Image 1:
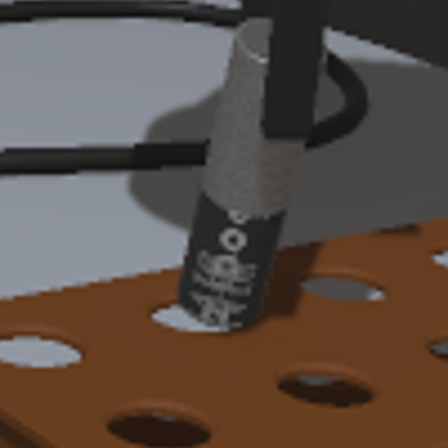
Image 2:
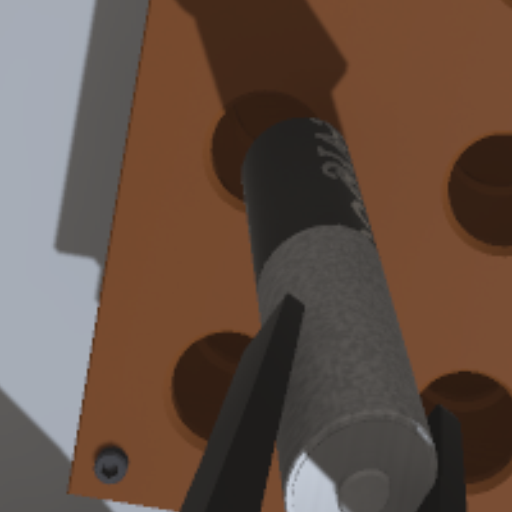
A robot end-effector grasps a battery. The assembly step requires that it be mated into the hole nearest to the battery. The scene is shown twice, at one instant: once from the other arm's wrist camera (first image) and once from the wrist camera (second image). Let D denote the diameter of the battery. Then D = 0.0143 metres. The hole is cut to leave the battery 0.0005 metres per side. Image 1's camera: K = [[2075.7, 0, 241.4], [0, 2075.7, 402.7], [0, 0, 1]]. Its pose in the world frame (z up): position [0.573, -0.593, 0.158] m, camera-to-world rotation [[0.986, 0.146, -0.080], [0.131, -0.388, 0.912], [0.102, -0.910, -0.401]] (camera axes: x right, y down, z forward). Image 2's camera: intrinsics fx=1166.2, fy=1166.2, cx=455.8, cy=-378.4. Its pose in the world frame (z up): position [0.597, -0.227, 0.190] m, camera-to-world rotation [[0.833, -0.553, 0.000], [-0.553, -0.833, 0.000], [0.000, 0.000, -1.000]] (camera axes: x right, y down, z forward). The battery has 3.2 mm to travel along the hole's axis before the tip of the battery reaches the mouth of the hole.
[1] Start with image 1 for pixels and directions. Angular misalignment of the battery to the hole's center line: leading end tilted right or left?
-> Left

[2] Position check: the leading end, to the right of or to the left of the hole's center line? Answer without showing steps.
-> Right

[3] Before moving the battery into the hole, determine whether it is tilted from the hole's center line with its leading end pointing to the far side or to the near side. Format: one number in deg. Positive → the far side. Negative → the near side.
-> +16

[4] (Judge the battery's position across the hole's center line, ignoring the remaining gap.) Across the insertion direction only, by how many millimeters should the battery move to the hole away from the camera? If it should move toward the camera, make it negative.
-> +3 mm

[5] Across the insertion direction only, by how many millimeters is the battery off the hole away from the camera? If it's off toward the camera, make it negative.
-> -3 mm
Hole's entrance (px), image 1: (197, 312)
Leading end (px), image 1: (218, 303)
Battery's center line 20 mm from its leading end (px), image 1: (242, 204)
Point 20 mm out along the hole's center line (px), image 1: (208, 198)
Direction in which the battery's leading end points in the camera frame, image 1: [-0.20, 0.75, 0.63]
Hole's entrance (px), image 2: (265, 153)
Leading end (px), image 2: (296, 166)
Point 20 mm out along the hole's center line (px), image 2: (238, 230)
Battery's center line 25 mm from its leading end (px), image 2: (323, 296)
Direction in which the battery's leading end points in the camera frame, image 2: [-0.25, -0.14, 0.96]
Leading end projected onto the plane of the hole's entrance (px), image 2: (299, 155)
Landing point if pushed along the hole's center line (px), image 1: (216, 321)

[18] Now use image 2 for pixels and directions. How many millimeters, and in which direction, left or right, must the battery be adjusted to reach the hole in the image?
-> 4 mm, left

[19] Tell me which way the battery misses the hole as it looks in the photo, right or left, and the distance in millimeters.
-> Right, 4 millimeters
